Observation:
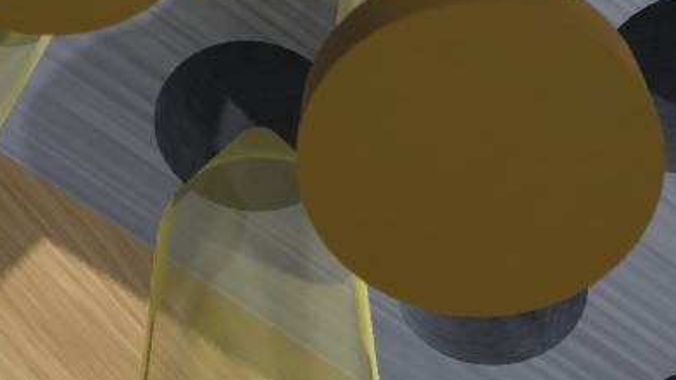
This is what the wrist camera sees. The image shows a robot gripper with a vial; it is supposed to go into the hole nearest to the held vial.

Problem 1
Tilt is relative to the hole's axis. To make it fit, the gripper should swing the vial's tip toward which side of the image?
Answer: Right
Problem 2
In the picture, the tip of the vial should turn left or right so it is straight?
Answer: right
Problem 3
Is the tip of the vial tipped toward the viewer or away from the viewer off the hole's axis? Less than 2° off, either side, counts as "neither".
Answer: neither
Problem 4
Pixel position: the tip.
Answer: (258, 145)
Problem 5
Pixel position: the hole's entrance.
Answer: (250, 128)
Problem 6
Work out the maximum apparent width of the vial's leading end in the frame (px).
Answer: 44 px
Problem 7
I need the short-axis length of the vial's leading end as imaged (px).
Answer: 38 px
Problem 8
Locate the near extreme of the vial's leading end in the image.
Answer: (262, 126)
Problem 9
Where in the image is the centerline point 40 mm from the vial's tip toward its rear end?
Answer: (258, 349)
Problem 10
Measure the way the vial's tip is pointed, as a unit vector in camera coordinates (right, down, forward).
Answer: [0.00, -0.36, 0.93]
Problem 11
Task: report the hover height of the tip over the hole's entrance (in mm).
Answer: 4.2 mm
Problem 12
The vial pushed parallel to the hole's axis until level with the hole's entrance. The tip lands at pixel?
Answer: (261, 129)
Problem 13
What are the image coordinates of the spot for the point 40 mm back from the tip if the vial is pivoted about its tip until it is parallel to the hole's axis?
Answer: (221, 349)
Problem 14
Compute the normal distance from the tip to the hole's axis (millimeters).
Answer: 1.5 mm
